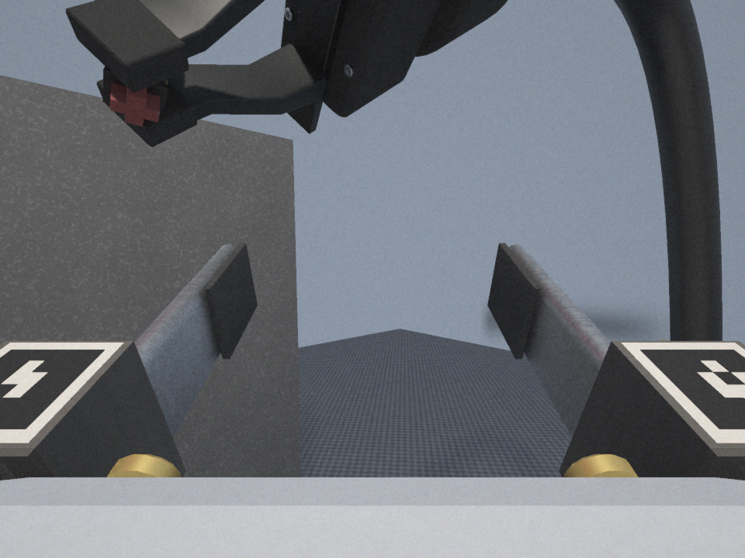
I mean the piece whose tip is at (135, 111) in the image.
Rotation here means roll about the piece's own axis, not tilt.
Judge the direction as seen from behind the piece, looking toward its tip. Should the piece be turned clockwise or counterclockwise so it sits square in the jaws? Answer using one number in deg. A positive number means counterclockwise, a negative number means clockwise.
-16
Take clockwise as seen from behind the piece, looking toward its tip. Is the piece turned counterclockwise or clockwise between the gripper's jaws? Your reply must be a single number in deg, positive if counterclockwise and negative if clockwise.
16
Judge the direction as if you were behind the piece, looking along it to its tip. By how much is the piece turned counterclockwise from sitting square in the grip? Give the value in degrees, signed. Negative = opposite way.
16
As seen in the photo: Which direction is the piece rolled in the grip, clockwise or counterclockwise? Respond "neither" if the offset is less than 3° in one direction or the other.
Clockwise
